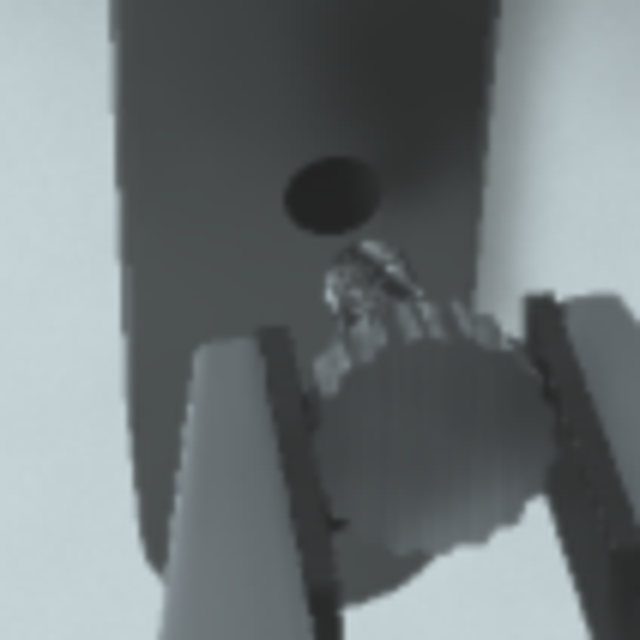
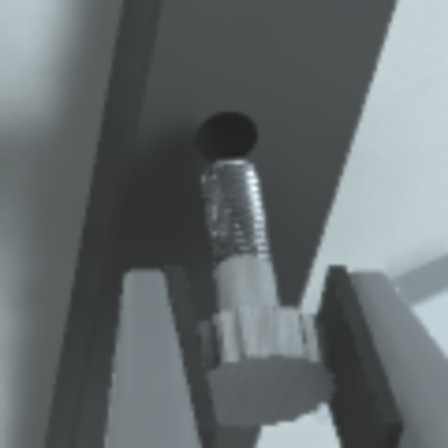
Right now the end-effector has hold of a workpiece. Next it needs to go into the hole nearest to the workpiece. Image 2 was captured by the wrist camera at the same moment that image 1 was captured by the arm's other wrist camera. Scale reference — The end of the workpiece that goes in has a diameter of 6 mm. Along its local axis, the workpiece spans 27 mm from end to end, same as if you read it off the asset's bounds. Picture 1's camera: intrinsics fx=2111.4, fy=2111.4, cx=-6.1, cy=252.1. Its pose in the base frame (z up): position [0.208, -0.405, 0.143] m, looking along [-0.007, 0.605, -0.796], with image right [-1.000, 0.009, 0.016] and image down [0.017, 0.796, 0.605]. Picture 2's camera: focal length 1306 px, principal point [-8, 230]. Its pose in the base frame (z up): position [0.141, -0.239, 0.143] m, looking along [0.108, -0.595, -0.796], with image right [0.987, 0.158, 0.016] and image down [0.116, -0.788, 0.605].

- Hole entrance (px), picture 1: [333, 196]
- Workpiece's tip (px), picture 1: [368, 278]
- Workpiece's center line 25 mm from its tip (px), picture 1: [429, 435]
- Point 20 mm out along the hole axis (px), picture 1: [377, 376]
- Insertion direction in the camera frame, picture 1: [-0.02, -0.60, 0.80]
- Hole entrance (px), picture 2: [226, 137]
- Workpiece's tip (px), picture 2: [229, 176]
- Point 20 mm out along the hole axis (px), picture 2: [257, 245]
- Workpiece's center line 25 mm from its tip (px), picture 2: [259, 378]
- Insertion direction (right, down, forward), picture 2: [-0.02, -0.60, 0.80]
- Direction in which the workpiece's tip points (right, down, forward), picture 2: [-0.01, -0.81, 0.59]
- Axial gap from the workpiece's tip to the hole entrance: 8.8 mm
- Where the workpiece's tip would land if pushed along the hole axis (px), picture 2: [217, 131]
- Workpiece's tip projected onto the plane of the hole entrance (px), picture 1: [349, 203]
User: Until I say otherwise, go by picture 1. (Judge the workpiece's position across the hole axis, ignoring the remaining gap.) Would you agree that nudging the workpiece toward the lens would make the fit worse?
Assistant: No
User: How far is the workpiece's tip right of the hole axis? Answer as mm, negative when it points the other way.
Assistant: 1.0
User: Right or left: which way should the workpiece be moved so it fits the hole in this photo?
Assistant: left
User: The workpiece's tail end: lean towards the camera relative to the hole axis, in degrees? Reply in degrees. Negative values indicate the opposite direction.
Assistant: 16.3
